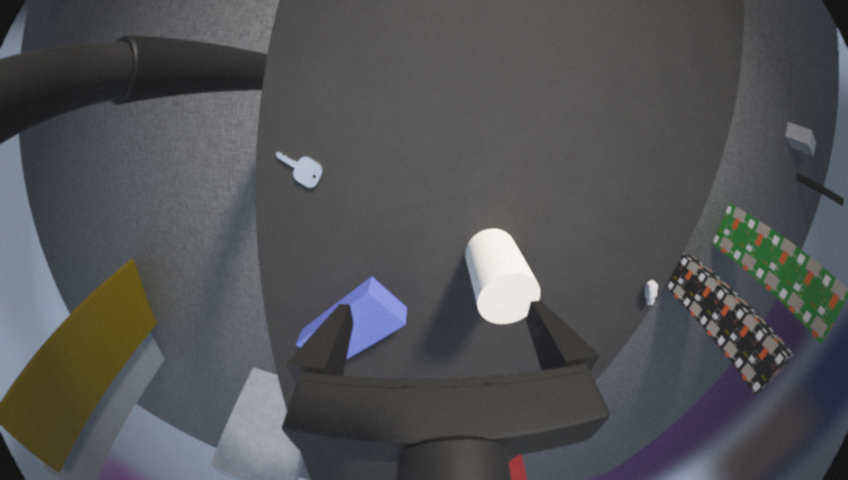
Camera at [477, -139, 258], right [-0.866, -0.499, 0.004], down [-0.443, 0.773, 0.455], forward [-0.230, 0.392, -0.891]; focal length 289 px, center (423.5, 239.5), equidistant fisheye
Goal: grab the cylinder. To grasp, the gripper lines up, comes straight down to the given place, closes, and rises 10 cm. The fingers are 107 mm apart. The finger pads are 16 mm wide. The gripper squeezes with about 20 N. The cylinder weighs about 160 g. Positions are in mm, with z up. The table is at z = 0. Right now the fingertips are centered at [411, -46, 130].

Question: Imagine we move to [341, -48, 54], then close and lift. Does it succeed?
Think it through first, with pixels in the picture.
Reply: Open fingertips: [444, 284] and [557, 280]
Their height above the table: 54 mm
Way in: clear.
The fingers overlap it by 25 mm from their tips.
Width at the pads: 53 mm
Once gripped, the pads press on it head-on.
Weight: about 160 g
Center of mass: [499, 273], 1 mm horizontally from the middle of where it's gripped
The pads can hold that.
Answer: Yes.

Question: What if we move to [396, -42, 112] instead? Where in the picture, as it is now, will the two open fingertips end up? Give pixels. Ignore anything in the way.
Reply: [374, 308] and [531, 304]

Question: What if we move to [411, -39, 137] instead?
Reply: [346, 327] and [524, 324]

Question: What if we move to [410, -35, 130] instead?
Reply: [346, 324] and [517, 322]
